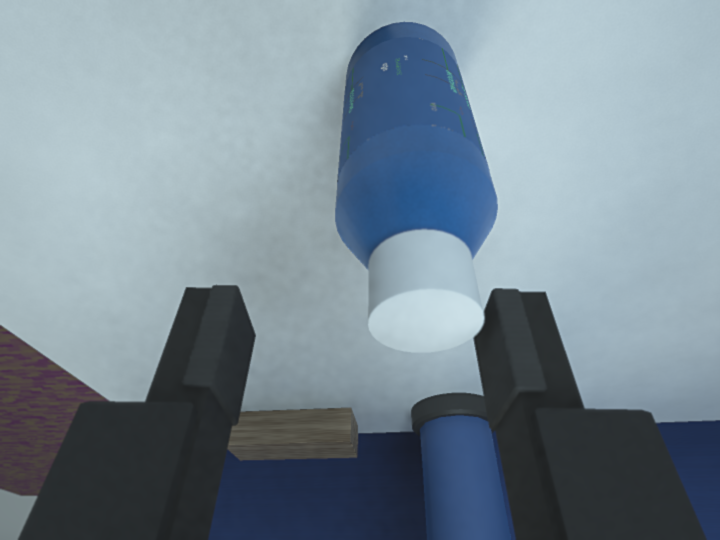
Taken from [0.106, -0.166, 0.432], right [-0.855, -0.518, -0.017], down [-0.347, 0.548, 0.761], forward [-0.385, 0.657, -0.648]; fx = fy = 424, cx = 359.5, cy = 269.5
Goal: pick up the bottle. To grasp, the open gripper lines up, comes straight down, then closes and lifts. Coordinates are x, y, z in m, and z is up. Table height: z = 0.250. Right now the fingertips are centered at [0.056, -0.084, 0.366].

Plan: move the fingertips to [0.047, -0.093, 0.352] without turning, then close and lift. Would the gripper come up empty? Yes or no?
No

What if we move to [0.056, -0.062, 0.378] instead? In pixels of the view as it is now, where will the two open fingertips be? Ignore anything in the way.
[214, 381] and [433, 384]

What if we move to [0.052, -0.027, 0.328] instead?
[228, 305] and [377, 307]

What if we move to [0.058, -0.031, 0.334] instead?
[215, 307] and [372, 309]

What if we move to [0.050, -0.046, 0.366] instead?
[226, 372] and [414, 375]

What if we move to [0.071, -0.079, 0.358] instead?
[199, 280] and [424, 282]

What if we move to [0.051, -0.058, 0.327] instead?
[256, 263] and [424, 265]

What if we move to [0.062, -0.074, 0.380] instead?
[205, 367] and [446, 371]

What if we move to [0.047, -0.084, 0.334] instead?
[295, 239] and [486, 241]
